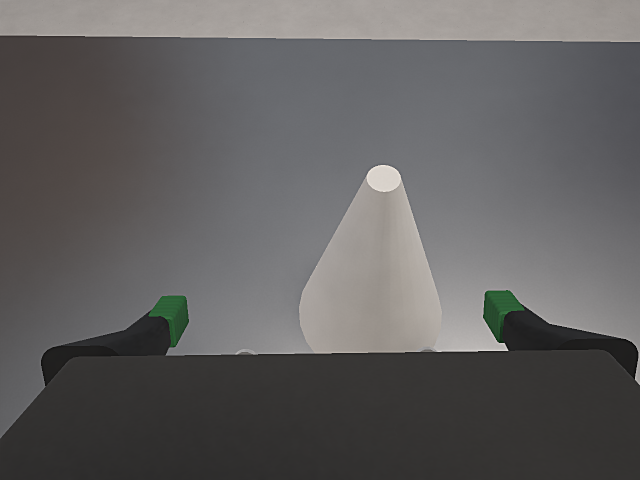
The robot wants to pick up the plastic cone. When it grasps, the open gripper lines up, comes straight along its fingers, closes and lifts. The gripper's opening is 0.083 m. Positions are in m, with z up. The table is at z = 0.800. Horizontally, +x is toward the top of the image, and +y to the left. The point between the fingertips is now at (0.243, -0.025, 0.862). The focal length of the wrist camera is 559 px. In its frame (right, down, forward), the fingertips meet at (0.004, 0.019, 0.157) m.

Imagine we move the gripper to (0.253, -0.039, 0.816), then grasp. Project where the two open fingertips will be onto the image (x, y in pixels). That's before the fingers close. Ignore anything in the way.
(259, 338) and (491, 334)

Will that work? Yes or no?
No

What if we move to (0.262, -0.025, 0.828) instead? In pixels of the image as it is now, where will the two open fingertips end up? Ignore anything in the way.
(217, 302) and (454, 298)

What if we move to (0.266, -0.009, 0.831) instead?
(171, 287) and (408, 283)
